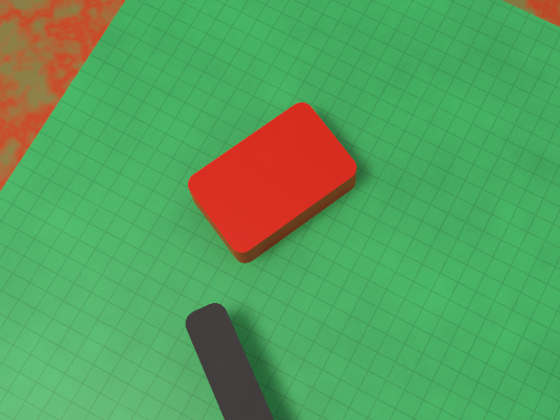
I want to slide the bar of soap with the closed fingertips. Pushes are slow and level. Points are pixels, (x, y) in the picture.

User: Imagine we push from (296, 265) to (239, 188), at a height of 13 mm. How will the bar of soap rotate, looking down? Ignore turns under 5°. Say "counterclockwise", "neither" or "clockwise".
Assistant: clockwise
